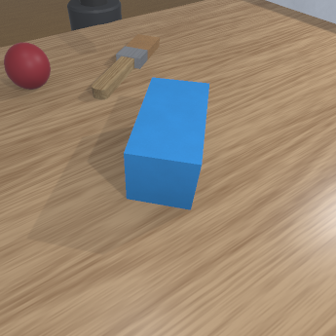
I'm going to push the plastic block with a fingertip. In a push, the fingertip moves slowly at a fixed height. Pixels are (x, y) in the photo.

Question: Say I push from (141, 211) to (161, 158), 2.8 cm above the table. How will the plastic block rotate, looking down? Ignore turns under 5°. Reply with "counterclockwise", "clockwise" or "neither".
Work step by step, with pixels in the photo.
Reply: In the photo, it goes mostly up.
The center of mass is at (169, 138). Projected to the push's height, it's at (170, 134).
The push's line passes through the center of mass.
Pushing up, through the center of mass, slides it with almost no turn.
Answer: neither
